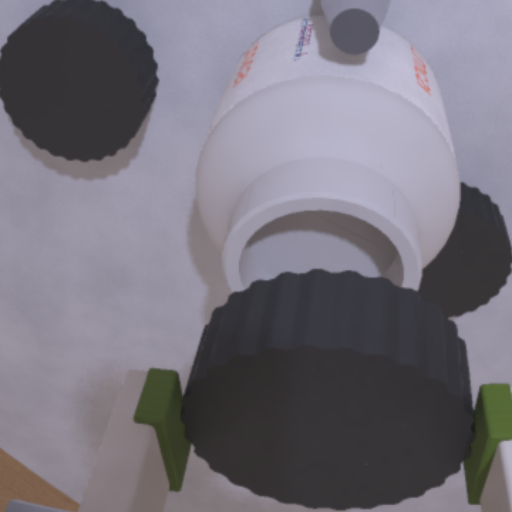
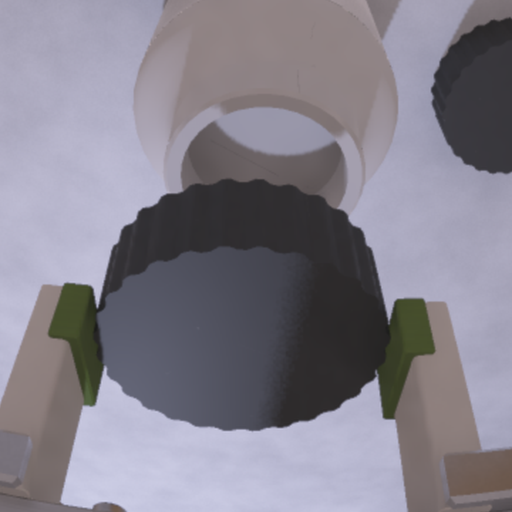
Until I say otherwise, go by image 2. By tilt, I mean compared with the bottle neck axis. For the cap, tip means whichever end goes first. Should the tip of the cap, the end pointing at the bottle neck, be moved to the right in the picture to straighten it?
Yes
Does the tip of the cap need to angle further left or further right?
Further right
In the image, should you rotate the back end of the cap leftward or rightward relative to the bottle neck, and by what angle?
Leftward, 2°
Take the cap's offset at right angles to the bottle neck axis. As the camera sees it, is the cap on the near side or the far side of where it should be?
the far side
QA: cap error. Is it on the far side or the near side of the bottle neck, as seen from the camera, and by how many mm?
Far side, 4.4 mm
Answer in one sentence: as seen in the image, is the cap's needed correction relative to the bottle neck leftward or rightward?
Its needed correction is rightward.
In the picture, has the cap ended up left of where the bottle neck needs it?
Yes
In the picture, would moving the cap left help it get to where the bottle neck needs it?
No
